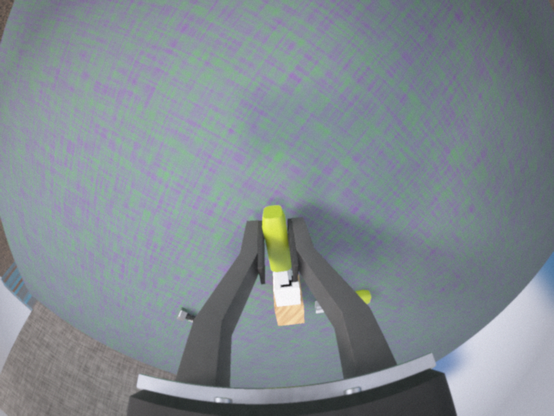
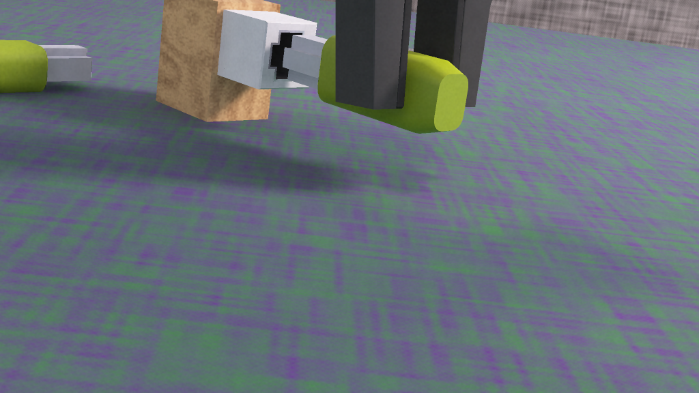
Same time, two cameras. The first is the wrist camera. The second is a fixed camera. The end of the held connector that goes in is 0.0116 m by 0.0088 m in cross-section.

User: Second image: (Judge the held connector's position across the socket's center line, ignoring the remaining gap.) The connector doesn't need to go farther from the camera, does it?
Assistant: No, it doesn't.
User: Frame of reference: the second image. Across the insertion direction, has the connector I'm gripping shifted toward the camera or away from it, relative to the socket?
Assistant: It has shifted away from the camera.
